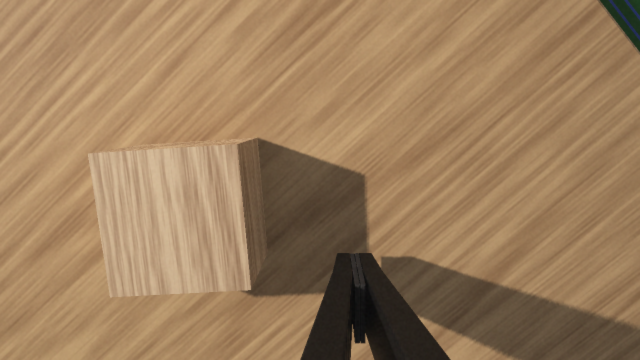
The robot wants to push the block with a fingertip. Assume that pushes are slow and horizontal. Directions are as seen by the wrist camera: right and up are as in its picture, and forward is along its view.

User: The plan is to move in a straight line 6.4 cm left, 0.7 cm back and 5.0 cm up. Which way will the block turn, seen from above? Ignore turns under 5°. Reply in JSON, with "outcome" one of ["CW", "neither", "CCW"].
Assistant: {"outcome": "CCW"}

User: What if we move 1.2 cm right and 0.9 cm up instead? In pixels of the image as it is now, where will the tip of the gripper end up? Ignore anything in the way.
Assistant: [382, 256]

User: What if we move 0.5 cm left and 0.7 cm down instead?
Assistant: [343, 294]
